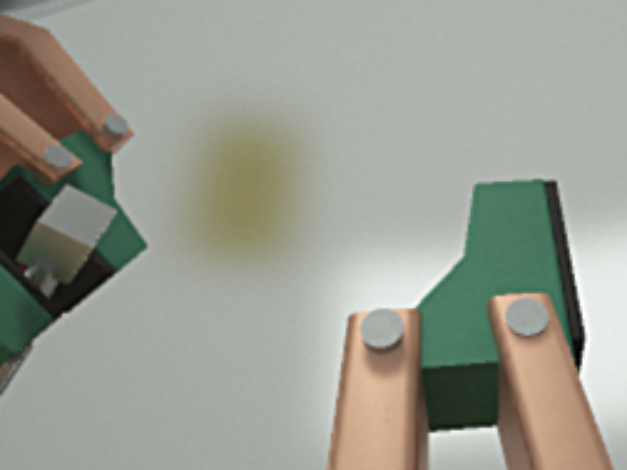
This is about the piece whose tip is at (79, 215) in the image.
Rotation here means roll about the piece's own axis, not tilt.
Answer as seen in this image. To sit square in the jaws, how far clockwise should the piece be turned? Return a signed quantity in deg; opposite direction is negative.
+16
